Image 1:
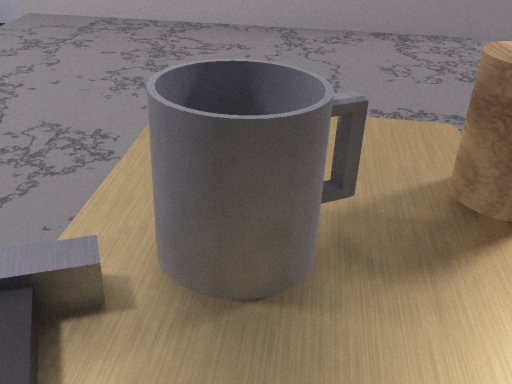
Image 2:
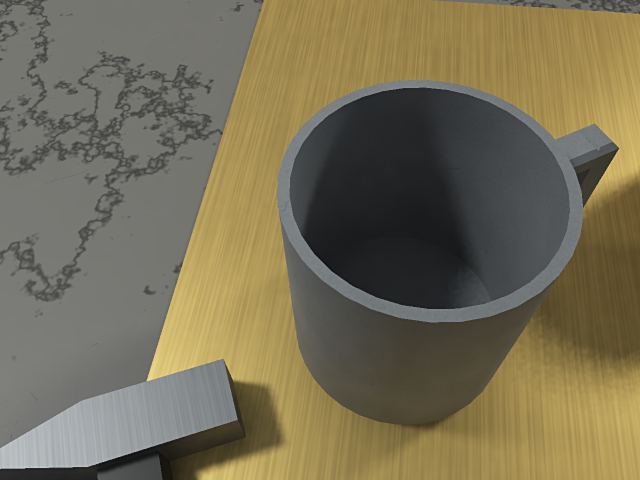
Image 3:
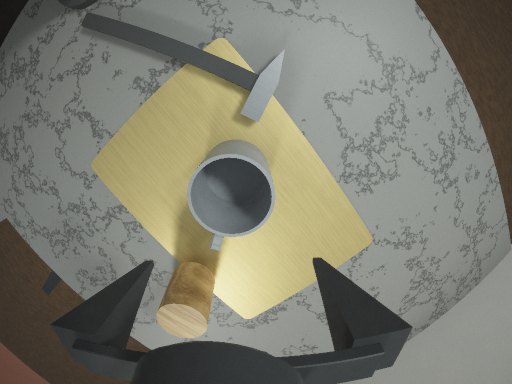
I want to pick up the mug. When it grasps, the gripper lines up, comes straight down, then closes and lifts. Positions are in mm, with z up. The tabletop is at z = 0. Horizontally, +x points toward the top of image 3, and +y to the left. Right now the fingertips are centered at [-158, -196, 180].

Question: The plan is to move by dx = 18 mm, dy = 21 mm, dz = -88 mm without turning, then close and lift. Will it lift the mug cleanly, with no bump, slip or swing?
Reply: No
